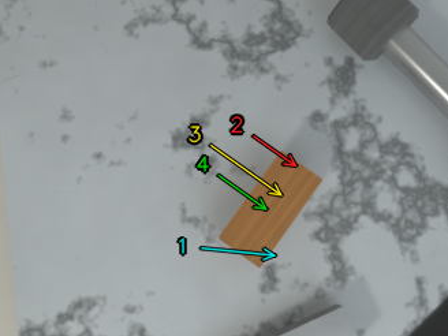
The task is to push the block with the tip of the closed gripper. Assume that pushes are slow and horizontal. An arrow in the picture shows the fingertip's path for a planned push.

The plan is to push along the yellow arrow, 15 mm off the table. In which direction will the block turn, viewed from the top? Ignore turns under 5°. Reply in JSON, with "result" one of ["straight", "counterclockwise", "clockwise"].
{"result": "clockwise"}

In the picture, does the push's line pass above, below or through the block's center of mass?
Above it

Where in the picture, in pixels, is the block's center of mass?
(269, 210)

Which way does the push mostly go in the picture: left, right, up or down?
right
